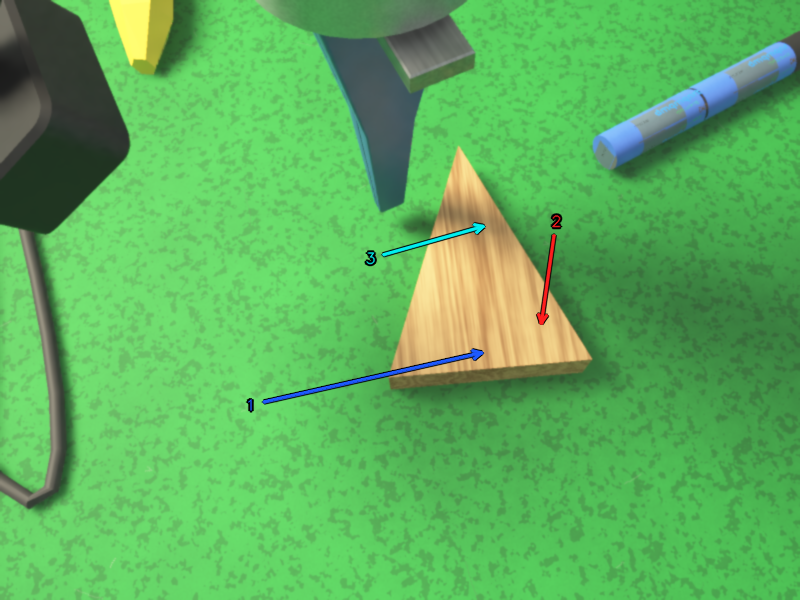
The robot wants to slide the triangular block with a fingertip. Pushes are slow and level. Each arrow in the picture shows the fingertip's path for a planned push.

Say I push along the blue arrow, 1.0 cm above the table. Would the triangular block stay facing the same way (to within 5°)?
No.
